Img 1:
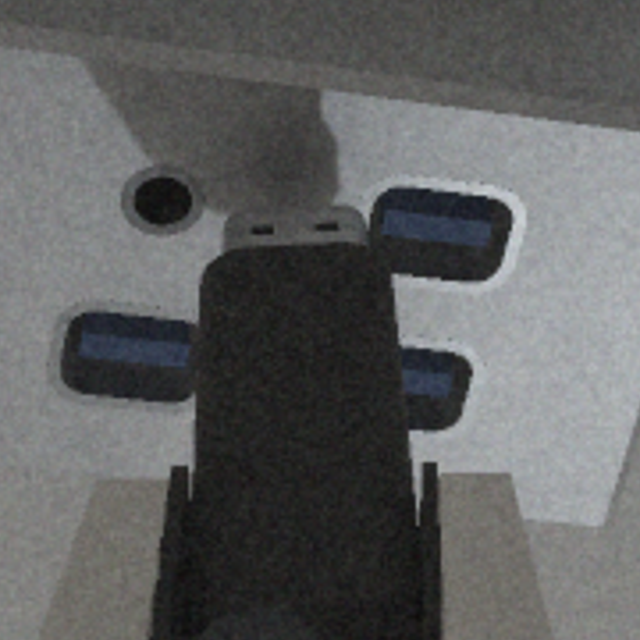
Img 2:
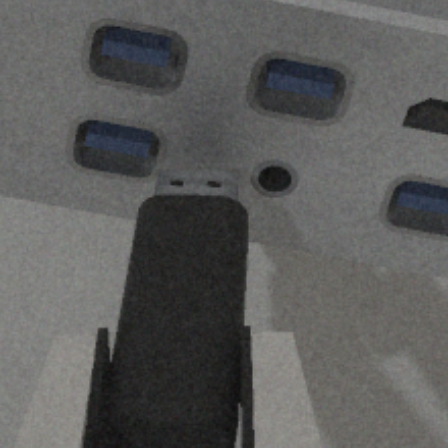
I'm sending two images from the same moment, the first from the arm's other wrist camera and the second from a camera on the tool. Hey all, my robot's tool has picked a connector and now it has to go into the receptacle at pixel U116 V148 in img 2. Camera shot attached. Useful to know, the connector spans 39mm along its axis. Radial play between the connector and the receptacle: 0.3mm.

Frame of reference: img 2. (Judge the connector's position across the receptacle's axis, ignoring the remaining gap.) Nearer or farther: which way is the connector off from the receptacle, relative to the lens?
Farther

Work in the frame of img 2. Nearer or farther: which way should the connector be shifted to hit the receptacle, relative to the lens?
Nearer

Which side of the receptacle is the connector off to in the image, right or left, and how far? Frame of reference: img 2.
Right, 11.4 mm

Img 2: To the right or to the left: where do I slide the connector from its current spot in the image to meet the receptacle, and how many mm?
To the left, 11.4 mm

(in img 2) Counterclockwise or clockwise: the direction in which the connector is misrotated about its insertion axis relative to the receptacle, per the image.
counterclockwise
